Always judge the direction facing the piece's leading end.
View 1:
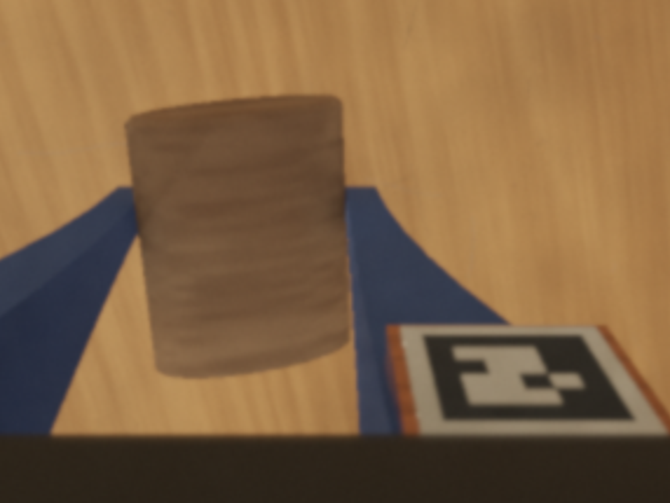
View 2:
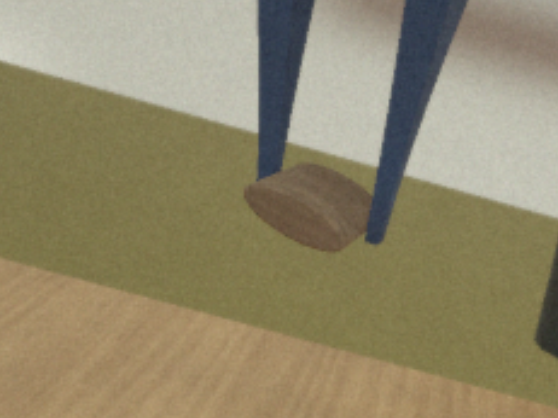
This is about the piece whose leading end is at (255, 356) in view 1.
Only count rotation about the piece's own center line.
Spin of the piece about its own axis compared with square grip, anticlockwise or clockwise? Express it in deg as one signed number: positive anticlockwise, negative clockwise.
-14
